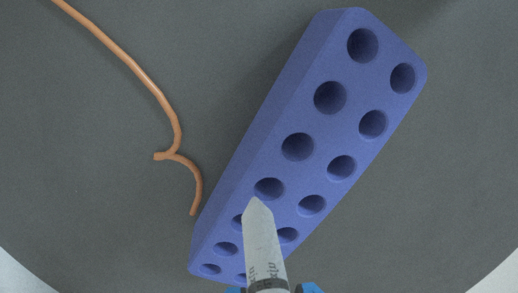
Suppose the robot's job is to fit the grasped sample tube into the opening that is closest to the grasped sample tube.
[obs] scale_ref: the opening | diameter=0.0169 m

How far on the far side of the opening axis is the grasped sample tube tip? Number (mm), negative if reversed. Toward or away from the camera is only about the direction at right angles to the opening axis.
-4.8
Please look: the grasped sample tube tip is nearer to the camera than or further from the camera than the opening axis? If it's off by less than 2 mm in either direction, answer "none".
nearer
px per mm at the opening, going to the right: 1.8
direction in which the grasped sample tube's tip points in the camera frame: [-0.11, -0.47, 0.88]
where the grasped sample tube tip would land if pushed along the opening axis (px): (253, 185)
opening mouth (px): (268, 190)
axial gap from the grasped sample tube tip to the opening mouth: 11.0 mm
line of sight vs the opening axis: 39.5°
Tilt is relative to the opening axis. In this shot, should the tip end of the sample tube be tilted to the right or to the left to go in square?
It should be tilted to the right.
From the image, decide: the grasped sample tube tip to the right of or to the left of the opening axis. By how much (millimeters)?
left, 8.0 mm
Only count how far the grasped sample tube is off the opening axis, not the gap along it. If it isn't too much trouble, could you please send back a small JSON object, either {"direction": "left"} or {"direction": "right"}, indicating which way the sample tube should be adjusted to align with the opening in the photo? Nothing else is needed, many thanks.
{"direction": "right"}
